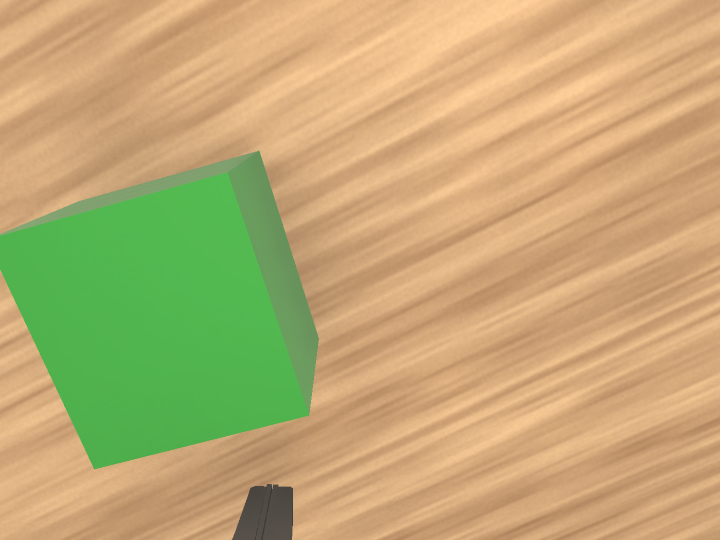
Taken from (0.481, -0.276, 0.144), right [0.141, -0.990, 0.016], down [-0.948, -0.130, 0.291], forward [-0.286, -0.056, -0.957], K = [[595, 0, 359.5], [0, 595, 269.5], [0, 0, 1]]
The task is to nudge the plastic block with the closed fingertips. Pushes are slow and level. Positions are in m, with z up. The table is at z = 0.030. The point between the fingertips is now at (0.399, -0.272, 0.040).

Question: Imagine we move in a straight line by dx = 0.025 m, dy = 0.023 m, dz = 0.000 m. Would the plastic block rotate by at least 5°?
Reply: Yes.

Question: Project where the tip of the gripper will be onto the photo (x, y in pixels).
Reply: (165, 375)

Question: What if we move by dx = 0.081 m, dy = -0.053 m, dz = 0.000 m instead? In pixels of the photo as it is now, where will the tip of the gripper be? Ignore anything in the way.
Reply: (628, 132)
